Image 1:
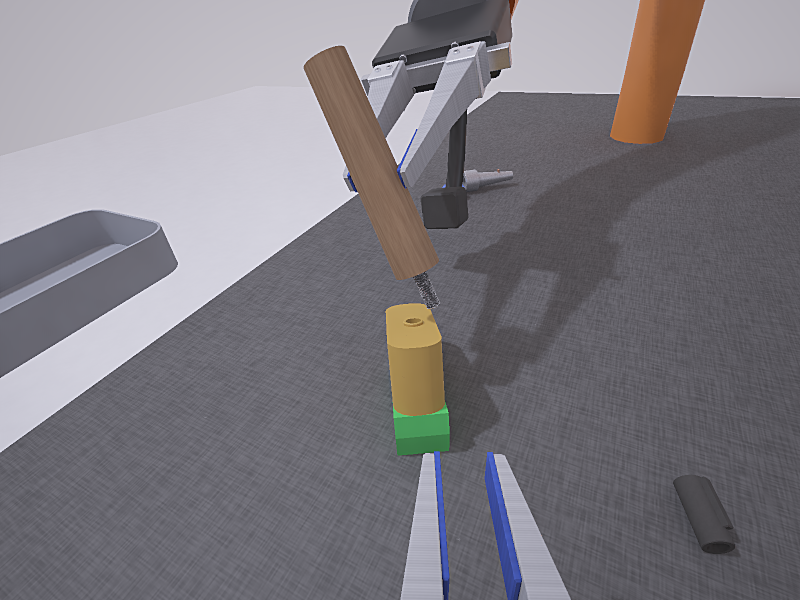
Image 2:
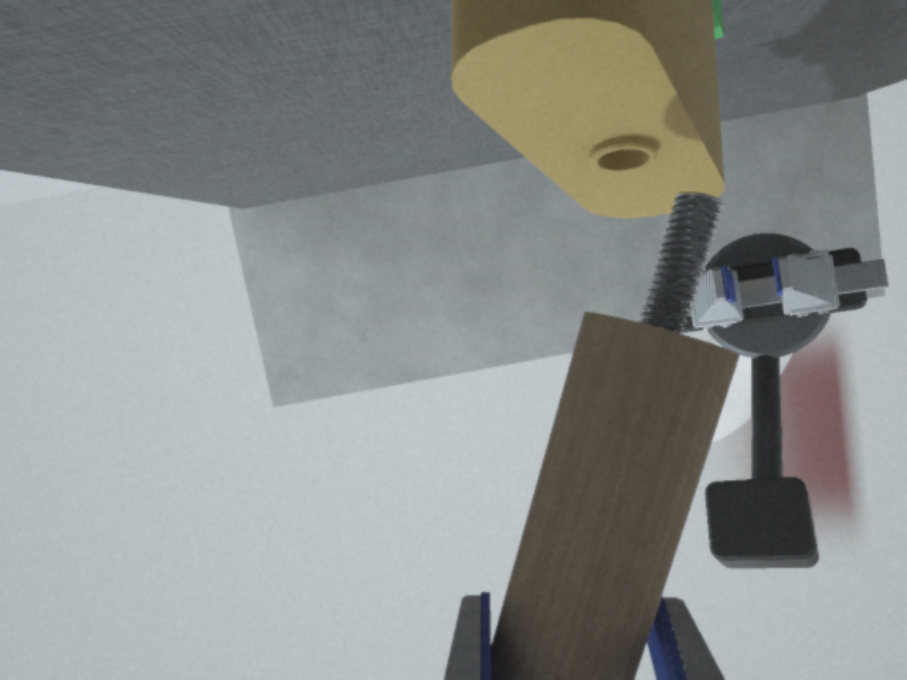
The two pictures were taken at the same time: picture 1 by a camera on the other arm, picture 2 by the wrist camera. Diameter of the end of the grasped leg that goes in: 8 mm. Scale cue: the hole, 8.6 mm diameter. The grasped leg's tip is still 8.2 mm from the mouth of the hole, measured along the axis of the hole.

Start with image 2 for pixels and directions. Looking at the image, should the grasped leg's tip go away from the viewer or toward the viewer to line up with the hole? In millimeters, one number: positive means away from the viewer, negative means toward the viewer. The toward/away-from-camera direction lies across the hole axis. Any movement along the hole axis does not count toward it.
0
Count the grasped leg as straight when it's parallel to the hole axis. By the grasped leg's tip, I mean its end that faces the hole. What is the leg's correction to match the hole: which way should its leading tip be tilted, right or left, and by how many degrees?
Left, 19 degrees
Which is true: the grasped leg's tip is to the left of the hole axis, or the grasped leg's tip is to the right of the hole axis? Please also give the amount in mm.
12 mm right
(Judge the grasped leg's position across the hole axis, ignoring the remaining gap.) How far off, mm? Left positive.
-12 mm
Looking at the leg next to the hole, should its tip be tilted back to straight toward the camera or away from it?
Its tip should be tilted back away from the camera.
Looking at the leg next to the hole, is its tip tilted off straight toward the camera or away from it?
Its tip is tilted off toward the camera.
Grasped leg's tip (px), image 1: (433, 306)
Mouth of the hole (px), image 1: (413, 320)
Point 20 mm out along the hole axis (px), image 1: (410, 285)
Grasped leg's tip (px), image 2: (700, 198)
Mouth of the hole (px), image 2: (623, 160)
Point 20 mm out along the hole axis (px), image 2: (628, 275)
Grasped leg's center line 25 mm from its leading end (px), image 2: (655, 347)
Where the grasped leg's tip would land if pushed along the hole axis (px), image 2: (697, 150)
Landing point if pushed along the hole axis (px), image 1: (434, 320)
